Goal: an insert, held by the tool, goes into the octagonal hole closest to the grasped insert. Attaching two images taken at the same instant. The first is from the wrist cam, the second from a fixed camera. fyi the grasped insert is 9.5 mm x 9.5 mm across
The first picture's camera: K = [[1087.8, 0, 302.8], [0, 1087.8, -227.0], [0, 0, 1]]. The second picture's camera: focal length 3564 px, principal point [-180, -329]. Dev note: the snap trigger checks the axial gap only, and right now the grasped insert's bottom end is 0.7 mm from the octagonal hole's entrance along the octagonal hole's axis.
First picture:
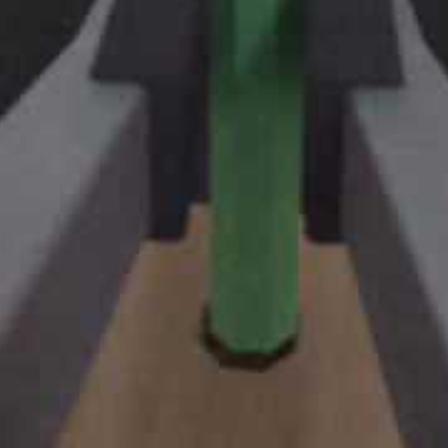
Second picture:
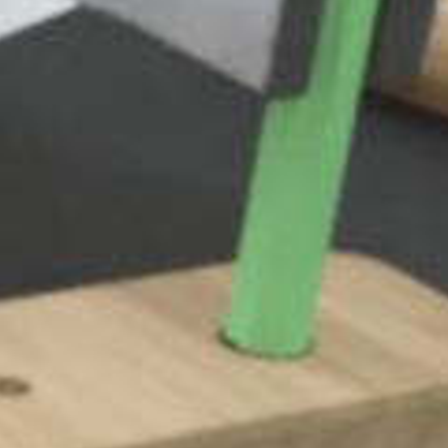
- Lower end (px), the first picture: [254, 317]
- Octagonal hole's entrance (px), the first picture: [249, 325]
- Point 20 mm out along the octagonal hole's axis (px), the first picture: [256, 188]
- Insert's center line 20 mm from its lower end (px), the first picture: [255, 166]
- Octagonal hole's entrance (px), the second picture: [265, 339]
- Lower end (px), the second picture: [266, 336]
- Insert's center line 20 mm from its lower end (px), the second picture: [297, 175]
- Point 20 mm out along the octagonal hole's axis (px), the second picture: [281, 173]
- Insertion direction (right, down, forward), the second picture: [-0.06, 0.98, 0.20]
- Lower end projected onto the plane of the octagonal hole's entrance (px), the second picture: [265, 342]
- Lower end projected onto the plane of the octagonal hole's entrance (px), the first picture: [253, 321]
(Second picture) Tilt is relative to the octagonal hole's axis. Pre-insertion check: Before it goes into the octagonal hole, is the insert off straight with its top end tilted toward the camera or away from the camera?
Its top end is tilted 3° toward the camera.
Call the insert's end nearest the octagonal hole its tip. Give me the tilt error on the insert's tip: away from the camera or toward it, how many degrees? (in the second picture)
Away from the camera, 3°
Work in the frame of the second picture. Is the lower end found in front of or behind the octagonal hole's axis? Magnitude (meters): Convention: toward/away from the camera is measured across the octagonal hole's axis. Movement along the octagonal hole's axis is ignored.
0.0007 m in front
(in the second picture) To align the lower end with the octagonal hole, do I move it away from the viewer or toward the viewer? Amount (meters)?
0.0007 m away
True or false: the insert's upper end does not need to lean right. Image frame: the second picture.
true
